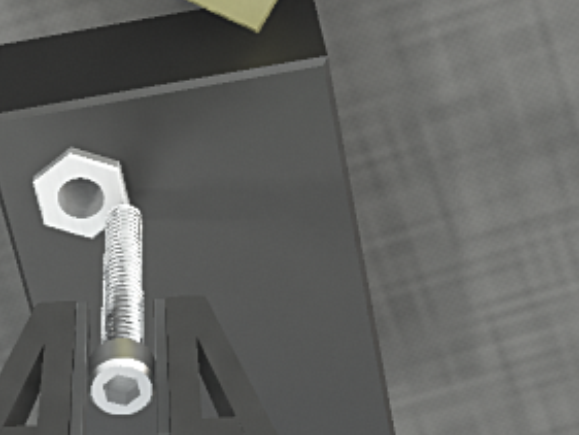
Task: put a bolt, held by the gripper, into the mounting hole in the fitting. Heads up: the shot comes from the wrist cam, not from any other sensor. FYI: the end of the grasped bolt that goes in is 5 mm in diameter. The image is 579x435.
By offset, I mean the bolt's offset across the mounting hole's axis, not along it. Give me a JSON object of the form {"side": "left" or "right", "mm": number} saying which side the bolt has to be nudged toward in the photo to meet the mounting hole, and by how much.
{"side": "left", "mm": 6.1}

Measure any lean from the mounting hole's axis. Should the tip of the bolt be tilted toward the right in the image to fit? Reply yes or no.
yes

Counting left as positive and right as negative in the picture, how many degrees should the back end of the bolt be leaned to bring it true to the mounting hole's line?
2°

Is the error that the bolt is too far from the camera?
Yes

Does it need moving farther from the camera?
No.

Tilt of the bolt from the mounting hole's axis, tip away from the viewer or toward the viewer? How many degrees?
0°

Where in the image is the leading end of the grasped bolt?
(123, 218)

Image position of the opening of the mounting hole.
(80, 198)

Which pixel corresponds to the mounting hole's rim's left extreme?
(57, 196)

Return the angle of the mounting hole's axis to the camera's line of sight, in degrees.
34°

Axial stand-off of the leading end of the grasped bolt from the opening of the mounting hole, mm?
1.6 mm

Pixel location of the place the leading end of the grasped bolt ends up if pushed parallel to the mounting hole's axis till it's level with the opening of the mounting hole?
(124, 211)

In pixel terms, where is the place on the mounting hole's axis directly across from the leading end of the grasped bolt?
(80, 205)
